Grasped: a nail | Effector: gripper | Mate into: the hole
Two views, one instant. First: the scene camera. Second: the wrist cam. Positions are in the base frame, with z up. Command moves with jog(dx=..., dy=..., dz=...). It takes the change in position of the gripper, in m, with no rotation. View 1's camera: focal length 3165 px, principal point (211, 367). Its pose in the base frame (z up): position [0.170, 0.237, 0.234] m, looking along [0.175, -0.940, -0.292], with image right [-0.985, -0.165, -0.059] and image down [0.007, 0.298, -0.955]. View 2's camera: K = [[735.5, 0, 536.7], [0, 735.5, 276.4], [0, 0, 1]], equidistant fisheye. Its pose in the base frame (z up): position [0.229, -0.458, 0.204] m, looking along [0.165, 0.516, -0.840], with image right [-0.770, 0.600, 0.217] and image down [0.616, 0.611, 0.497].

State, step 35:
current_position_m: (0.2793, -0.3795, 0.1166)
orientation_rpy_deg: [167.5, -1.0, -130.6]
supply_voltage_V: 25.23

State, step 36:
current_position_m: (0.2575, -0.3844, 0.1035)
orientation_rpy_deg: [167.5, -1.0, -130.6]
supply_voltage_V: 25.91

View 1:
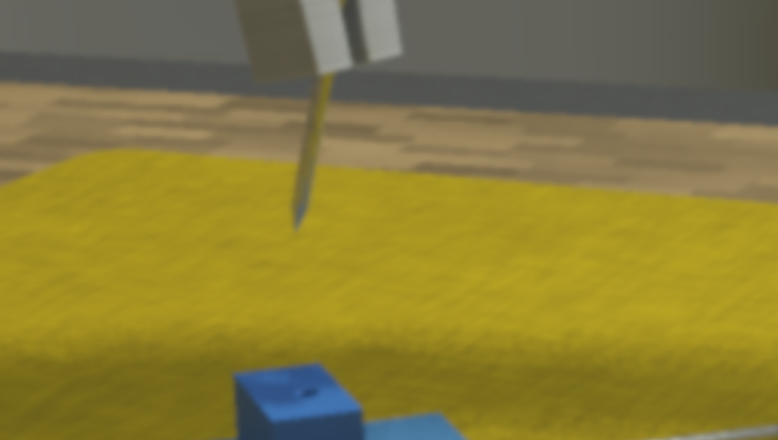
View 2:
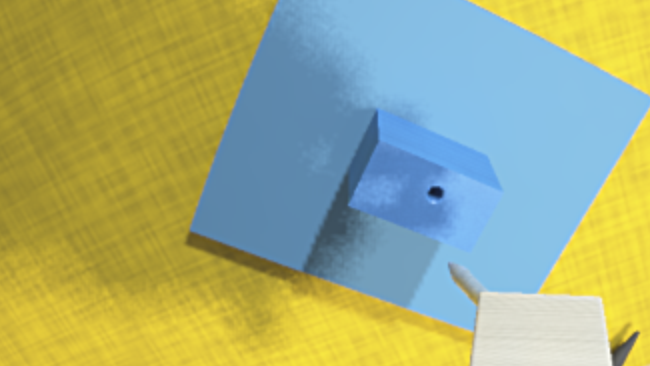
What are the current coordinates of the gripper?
(0.2575, -0.3844, 0.1035)
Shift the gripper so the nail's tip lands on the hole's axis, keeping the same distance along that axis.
jog(dx=-0.0008, dy=0.0000, dz=0.0000)
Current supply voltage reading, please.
25.91 V
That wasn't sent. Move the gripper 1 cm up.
jog(dx=0.0000, dy=0.0000, dz=0.0100)
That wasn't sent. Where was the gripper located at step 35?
(0.2793, -0.3795, 0.1166)
